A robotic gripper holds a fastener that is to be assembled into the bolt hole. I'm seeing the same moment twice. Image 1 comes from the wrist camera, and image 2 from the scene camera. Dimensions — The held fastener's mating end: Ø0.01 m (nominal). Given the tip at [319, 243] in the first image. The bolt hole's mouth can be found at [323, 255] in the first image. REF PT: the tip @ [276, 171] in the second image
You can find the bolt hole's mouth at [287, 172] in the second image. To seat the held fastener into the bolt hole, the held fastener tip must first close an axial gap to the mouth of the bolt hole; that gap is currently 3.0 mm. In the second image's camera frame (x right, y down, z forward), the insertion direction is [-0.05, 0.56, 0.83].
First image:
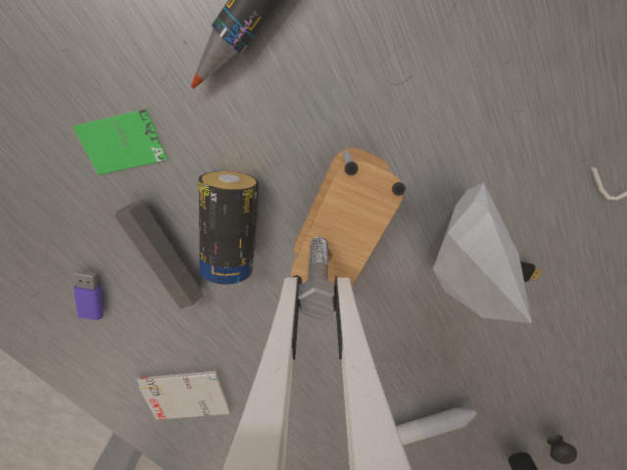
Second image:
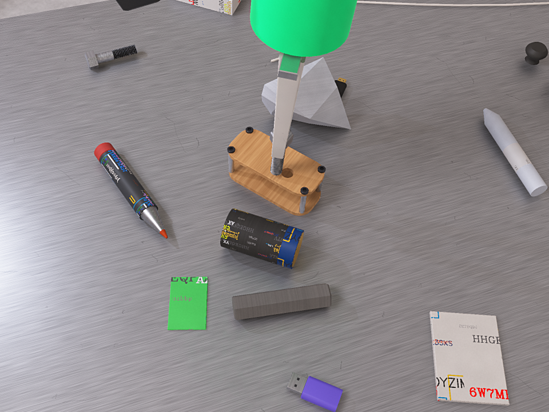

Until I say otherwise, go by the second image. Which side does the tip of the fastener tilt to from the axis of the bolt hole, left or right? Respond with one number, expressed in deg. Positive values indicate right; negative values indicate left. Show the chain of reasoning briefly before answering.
Tip at [276, 171]
10 mm back along its center line: [277, 164]
If it were straight, that would be at [276, 163]
The difference has a component of 0.6 px right
At about 1.21 px/mm, that's 0.6 / 1.21 = 0.5 mm
Its rear end leans asin(0.5 / 10) = 3° that way, so its tip points left
Answer: -3

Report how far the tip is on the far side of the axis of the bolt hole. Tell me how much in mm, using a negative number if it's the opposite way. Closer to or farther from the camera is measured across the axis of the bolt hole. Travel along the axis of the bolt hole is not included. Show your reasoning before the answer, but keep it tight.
The second image: tip at [276, 171], bolt hole at [287, 172]
The first image: tip at [319, 243], bolt hole at [323, 255]
Let g be the gap along the axis, d the offset away from the second image's camera, and s the offset to the right in the second image
s ≈ -9.7 mm
In the second image it looks 0.6 mm out along the axis: 0.61 g + 0.79 d + 0.01 s = 0.6
In the first image it looks -2.0 mm across the axis (right is positive): 1.0 d + 0.06 s = -2.0
Solving: g = 3.0 mm, d = -1.4 mm
Answer: -1.4

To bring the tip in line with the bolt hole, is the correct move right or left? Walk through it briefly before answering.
Tip at [276, 171], bolt hole at [287, 172]
Gap along the axis ≈ 3.0 mm
Pushed straight in, it lands at [275, 173]
Its miss has a component of 11.5 px left
Scale that way ≈ 1.19 px/mm
Offset = 11.5 / 1.19 = 9.7 mm
Answer: right

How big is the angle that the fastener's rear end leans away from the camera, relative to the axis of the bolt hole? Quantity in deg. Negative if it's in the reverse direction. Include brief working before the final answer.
If it were straight, the fastener would be seen about 37° from end-on
It's seen about 36° from end-on
Its rear end leans 37 - 36 = 1° closer to the camera, so its tip points farther from the camera
Answer: -1

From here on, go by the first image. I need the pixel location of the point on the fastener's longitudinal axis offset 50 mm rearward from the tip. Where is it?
[317, 304]

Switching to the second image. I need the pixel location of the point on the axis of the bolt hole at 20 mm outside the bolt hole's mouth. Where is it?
[289, 158]

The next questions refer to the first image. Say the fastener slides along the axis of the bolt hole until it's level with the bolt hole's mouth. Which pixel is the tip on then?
[319, 241]

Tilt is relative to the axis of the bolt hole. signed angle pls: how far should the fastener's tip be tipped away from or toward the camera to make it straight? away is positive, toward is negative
+3°

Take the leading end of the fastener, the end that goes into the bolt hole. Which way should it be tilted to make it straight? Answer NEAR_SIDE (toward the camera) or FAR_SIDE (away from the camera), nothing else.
FAR_SIDE
